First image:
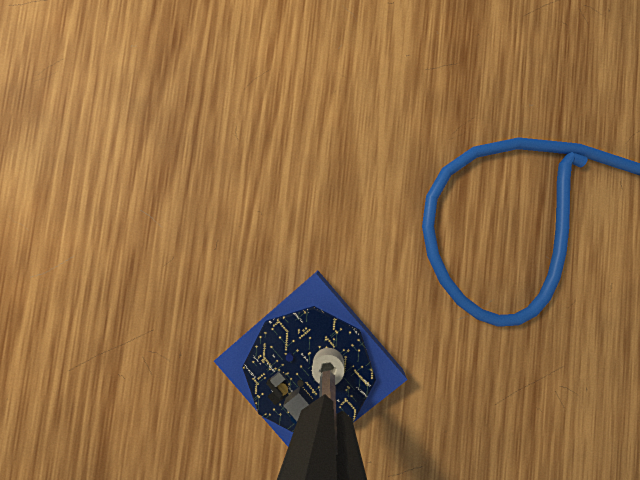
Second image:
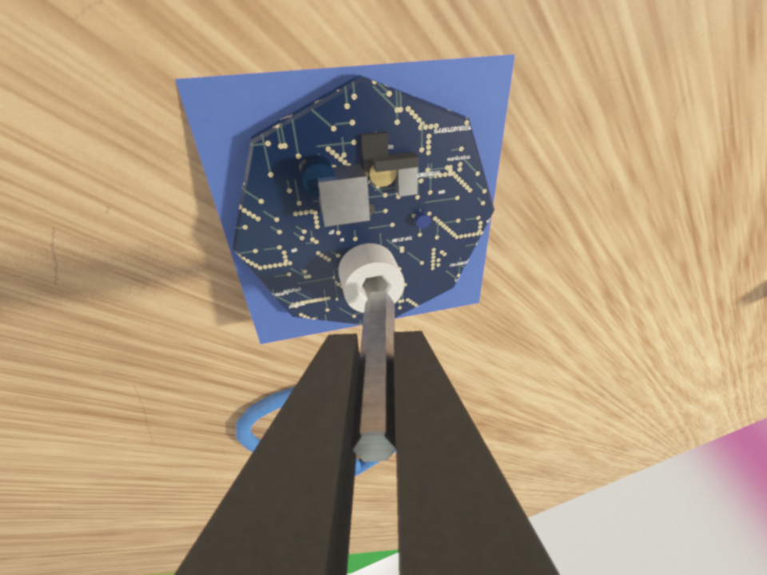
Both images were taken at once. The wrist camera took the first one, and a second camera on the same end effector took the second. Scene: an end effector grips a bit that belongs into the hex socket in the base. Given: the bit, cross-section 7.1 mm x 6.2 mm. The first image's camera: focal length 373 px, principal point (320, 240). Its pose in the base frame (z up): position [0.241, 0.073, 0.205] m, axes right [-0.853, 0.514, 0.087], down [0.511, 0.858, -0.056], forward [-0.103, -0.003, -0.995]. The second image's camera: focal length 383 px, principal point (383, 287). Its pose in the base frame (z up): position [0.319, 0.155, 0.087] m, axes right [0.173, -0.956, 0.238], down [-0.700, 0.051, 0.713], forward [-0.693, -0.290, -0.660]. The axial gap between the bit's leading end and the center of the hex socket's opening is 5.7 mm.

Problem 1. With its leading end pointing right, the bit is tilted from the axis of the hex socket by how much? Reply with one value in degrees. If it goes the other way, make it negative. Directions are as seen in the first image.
-3.6
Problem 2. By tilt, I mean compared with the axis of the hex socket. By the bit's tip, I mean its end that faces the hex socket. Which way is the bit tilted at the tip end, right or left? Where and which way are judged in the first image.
Left
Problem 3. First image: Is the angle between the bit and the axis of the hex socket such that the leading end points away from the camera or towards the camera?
towards
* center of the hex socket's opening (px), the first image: (327, 370)
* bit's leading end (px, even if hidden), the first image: (327, 375)
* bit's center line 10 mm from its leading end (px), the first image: (327, 391)
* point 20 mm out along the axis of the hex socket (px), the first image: (326, 390)
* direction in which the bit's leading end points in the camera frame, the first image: [0.01, -0.34, 0.94]
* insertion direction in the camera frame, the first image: [0.06, -0.07, 1.00]
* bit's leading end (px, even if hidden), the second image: (379, 301)
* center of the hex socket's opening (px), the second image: (374, 288)
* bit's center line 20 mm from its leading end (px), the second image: (377, 353)
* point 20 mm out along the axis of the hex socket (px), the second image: (394, 342)
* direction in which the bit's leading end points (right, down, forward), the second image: [0.01, -0.47, 0.88]
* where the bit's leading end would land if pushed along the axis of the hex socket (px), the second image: (374, 288)
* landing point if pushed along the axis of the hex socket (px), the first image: (327, 370)
